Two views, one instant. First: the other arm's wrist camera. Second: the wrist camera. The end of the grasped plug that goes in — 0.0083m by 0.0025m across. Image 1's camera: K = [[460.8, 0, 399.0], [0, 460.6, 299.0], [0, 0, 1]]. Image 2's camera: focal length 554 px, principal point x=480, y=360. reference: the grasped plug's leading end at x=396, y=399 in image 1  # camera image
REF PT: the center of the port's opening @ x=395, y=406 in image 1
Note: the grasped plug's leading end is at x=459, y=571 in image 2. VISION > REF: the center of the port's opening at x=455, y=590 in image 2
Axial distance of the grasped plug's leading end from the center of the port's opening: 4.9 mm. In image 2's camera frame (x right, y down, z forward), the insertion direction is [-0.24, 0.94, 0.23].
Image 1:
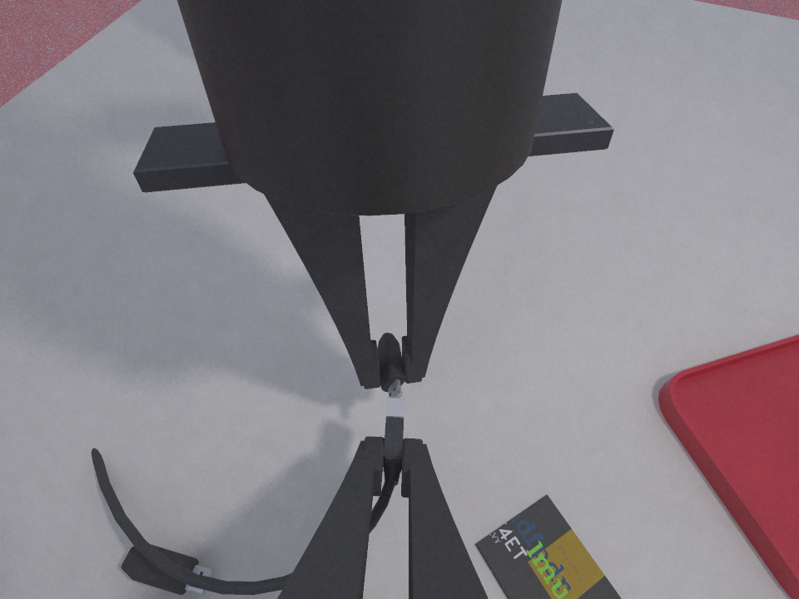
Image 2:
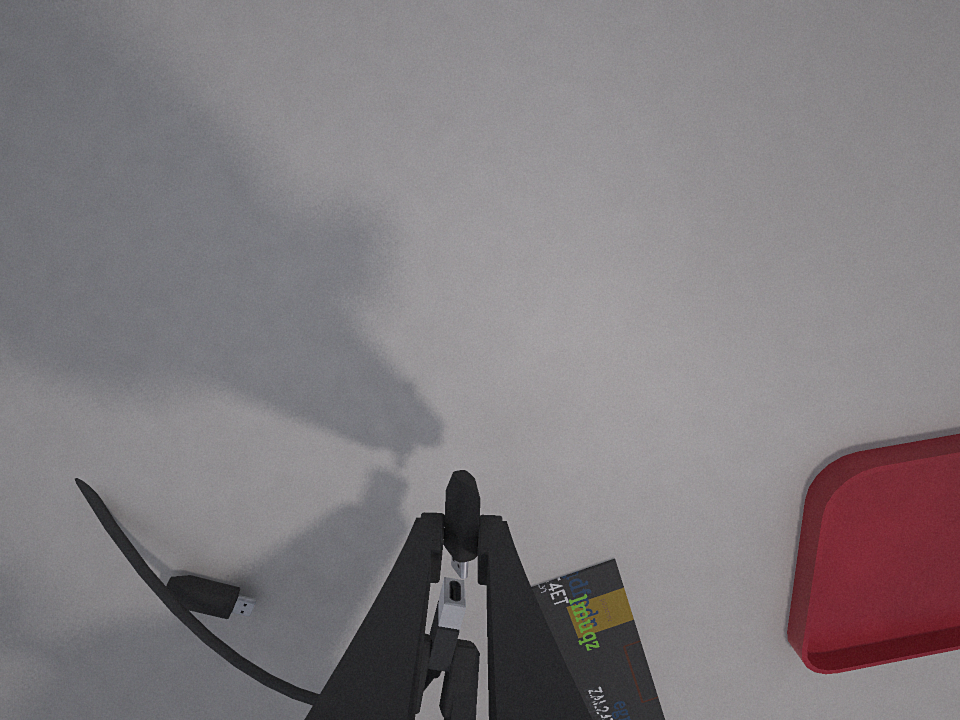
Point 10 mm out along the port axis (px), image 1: x=396, y=384
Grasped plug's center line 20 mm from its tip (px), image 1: x=389, y=359
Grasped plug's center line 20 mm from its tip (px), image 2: x=462, y=512
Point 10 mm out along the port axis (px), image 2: x=462, y=562
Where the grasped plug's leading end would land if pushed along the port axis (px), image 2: x=455, y=585
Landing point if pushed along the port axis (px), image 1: x=395, y=410

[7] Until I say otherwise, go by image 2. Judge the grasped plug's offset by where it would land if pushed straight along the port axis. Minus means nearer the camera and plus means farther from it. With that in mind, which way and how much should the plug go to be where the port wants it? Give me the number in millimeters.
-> -2.8 mm

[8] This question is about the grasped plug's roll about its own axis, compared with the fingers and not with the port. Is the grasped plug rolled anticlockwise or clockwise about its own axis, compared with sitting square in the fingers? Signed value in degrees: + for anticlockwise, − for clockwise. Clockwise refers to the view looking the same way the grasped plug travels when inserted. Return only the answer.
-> +27.6

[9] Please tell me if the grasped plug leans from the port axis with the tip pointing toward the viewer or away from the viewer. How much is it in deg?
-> Away, 2.8°

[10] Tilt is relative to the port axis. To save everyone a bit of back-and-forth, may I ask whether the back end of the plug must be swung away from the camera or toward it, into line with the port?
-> Away

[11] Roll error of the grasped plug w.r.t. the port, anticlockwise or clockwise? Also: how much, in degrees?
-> Anticlockwise, 24.7°

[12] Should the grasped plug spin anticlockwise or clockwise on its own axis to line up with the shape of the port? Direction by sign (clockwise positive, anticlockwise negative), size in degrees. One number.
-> +24.7

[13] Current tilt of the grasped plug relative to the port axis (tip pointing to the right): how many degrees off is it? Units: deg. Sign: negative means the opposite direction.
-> +10.5

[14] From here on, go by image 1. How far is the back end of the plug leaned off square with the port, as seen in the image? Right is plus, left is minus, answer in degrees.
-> -10.8°
